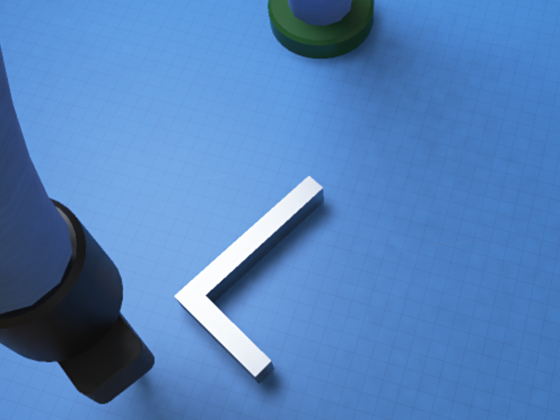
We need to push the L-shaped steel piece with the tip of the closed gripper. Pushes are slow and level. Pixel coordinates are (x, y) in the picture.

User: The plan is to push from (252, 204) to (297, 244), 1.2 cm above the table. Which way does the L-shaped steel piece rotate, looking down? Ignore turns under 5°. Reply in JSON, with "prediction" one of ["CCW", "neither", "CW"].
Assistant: {"prediction": "CW"}
